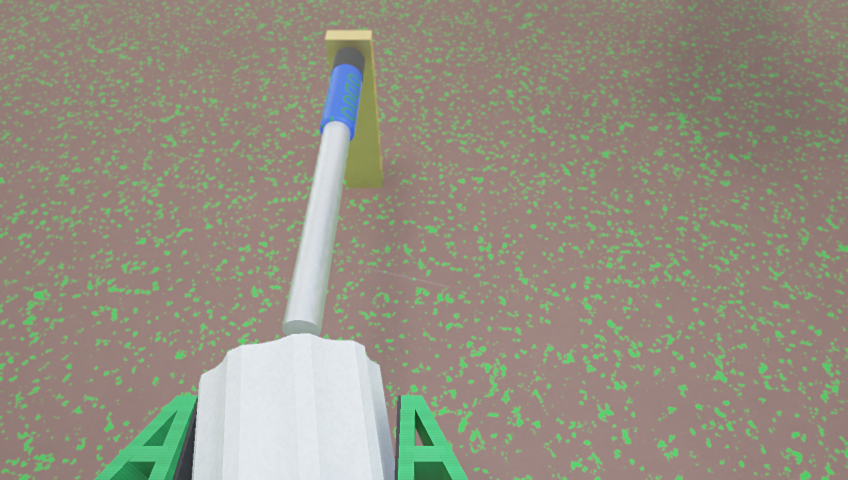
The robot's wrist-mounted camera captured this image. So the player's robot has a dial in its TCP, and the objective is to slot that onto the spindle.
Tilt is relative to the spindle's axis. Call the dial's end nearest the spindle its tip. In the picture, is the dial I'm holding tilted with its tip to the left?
Yes
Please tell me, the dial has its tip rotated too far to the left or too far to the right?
Too far to the left.
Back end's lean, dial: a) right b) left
a
